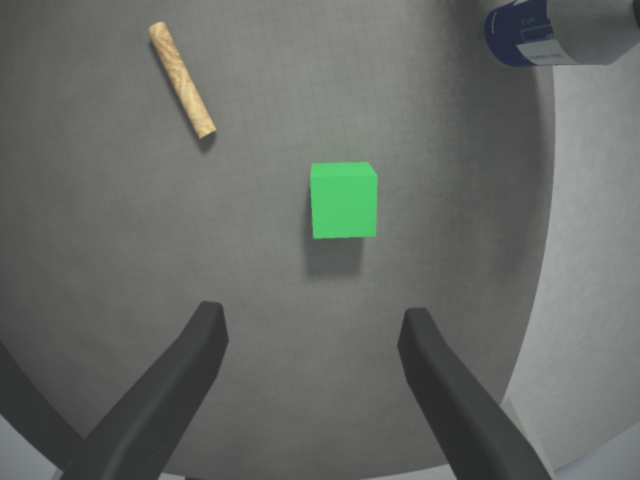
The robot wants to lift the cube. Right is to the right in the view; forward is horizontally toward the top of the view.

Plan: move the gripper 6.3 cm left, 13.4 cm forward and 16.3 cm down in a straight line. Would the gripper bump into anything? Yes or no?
No
